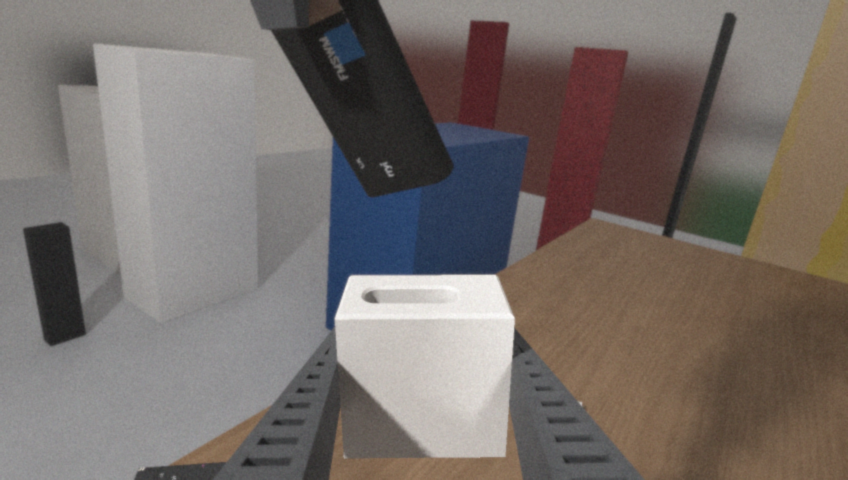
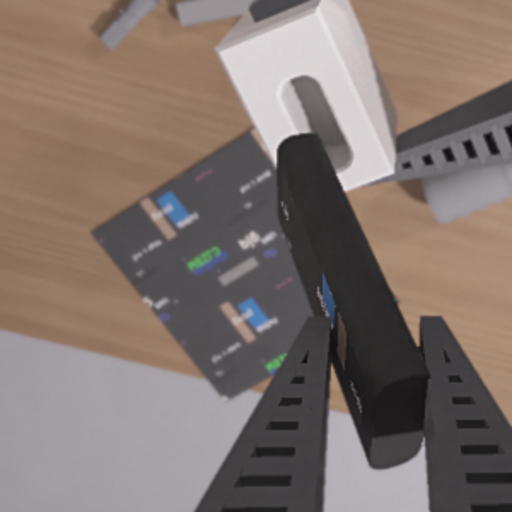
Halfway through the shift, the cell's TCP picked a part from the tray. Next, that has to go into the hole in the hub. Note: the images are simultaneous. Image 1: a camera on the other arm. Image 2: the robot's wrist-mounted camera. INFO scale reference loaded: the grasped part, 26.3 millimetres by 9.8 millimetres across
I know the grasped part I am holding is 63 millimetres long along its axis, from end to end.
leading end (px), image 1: [409, 181]
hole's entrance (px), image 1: [411, 294]
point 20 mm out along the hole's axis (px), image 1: [410, 228]
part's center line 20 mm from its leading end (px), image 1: [374, 114]
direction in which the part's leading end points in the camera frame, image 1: [0.41, 0.76, 0.50]
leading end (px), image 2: [298, 180]
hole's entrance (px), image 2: [315, 125]
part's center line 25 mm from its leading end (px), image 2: [332, 261]
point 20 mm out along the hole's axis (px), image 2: [305, 156]
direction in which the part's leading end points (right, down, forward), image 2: [-0.35, -0.62, 0.71]
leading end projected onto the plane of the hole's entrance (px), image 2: [316, 126]
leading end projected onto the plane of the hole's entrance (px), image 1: [410, 294]

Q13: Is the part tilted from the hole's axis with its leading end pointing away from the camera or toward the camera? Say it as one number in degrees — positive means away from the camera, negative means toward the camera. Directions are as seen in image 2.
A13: -11

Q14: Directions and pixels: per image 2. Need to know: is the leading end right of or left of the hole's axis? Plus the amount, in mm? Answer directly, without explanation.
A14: 0 mm

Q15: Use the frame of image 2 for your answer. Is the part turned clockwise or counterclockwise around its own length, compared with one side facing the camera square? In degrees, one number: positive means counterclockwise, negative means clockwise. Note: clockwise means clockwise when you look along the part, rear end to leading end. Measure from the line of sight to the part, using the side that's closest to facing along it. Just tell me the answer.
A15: -17

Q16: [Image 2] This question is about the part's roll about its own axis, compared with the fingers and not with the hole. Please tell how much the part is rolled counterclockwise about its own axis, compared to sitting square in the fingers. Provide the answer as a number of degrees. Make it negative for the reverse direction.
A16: -3

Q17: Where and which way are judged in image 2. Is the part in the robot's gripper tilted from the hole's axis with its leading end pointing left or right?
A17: left

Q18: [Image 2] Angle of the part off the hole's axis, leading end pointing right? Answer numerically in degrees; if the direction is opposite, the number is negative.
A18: -26

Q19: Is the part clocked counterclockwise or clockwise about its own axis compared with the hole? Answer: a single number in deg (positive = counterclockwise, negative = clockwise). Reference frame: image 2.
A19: -24

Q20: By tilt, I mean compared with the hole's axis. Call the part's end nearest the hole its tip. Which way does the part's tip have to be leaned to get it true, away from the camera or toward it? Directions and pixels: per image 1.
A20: Toward

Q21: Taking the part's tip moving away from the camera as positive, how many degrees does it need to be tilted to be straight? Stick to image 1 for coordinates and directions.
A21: -14°

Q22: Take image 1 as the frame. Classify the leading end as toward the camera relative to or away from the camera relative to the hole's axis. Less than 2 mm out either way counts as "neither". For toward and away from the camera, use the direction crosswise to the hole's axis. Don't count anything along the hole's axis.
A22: neither
